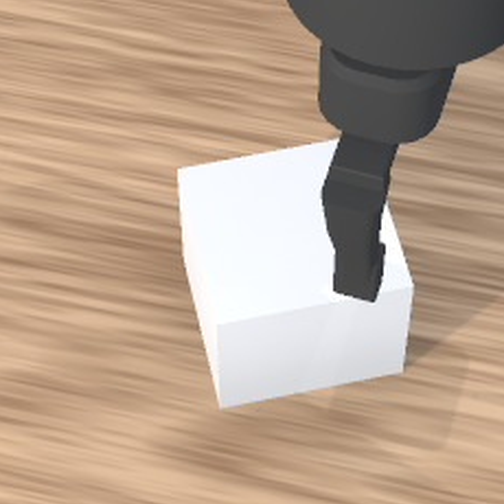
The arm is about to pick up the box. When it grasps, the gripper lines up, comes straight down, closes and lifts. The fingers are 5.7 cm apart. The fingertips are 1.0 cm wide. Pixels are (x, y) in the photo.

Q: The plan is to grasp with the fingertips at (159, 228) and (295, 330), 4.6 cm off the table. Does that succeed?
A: No
